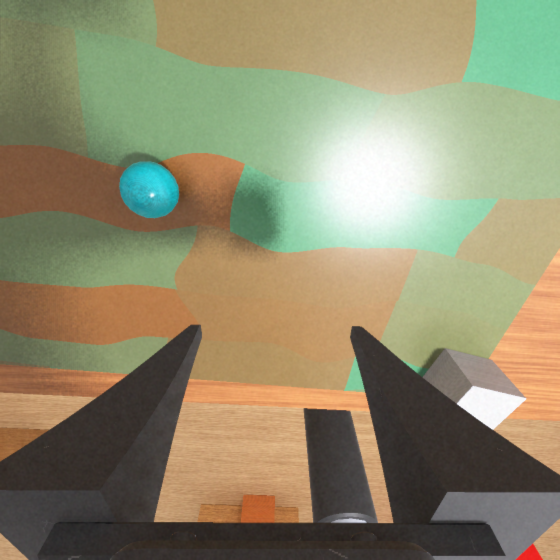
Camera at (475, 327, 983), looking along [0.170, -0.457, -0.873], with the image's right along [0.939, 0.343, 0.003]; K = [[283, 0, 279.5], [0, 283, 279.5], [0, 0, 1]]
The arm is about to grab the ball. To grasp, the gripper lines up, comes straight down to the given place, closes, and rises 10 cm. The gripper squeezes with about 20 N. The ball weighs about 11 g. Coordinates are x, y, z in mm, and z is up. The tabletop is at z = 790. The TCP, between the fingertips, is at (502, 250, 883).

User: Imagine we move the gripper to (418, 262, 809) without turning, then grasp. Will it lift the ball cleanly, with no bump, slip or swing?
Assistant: Yes
